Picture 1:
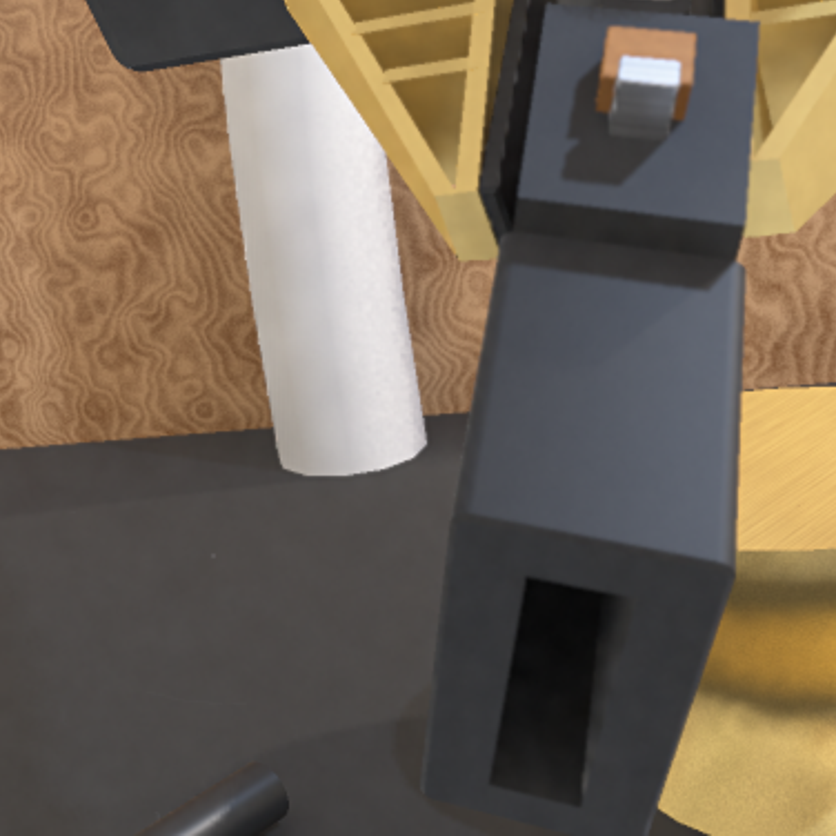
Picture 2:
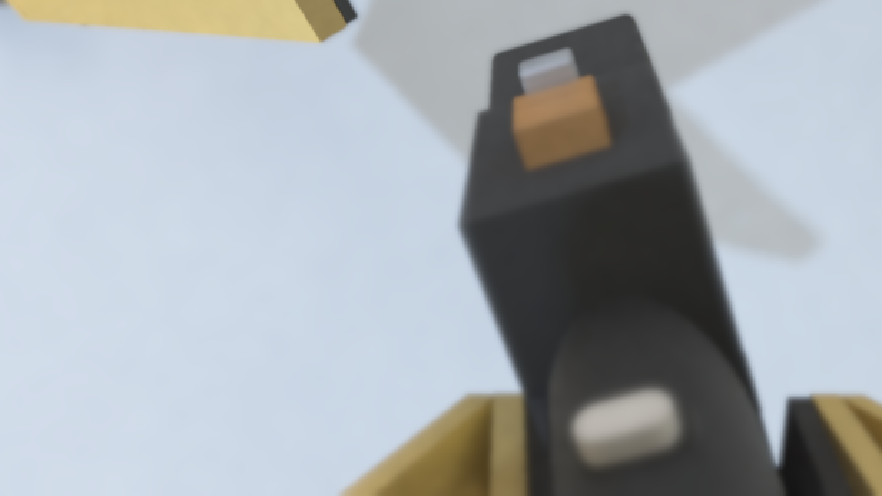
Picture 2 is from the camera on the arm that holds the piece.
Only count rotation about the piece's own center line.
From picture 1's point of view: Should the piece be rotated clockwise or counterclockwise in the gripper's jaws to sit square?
counterclockwise

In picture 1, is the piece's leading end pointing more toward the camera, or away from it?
toward
